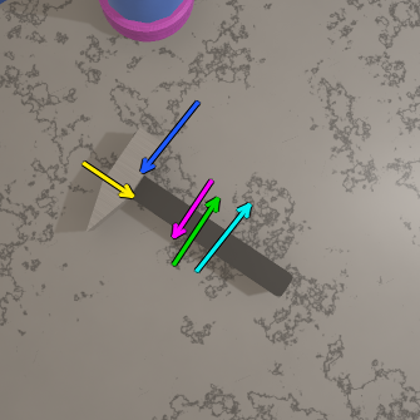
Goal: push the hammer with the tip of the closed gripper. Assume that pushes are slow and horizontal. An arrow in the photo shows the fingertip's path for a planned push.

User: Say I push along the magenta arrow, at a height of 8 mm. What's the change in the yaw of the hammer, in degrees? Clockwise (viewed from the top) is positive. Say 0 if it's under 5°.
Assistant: 36

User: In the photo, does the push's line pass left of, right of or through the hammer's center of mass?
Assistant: Right of it

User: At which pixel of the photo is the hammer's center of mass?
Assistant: (135, 181)

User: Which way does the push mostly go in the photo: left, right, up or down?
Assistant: down
